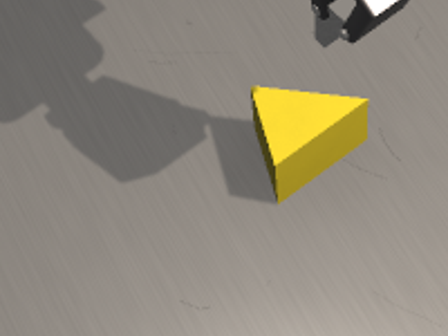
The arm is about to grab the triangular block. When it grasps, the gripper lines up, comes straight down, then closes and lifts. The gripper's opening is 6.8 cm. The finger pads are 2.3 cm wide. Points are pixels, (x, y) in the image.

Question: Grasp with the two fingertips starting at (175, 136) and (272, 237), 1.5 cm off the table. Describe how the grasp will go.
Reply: The fingers miss it, and close on air.
